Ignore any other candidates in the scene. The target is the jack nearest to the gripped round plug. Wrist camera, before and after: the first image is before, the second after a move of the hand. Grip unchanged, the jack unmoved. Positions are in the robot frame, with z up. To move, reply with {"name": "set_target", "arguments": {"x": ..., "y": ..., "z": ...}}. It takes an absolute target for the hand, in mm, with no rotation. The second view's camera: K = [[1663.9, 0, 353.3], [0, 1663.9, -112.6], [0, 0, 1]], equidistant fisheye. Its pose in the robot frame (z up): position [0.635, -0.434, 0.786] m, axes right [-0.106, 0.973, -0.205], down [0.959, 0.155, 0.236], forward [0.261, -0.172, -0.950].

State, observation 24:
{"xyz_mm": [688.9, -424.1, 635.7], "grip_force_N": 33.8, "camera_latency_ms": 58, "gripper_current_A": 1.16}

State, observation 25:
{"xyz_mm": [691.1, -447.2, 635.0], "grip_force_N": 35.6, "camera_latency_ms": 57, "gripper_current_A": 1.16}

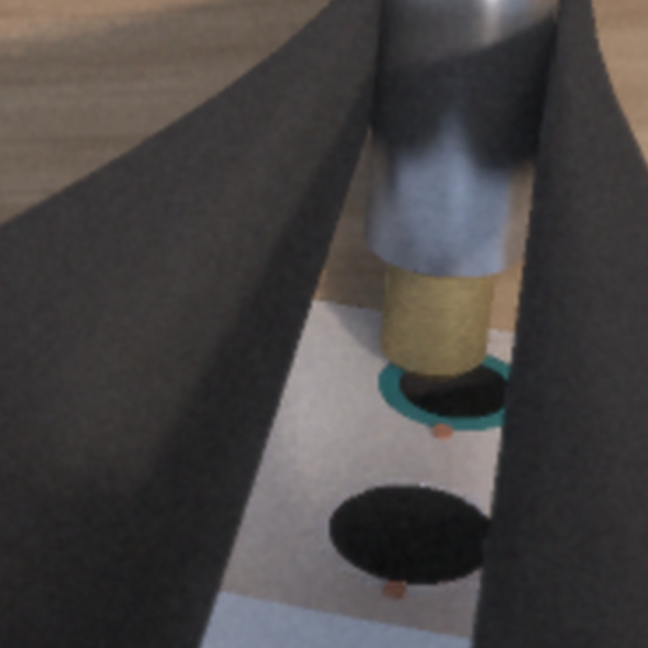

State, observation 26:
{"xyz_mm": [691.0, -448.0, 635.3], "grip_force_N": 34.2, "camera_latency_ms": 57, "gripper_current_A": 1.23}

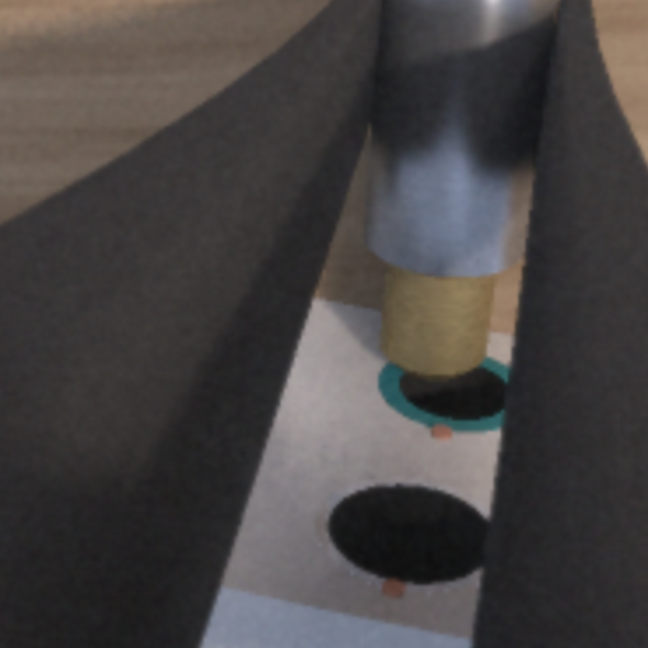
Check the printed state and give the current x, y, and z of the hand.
[691.0, -448.0, 635.3]
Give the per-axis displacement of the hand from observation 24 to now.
[2.1, -23.9, -0.4]
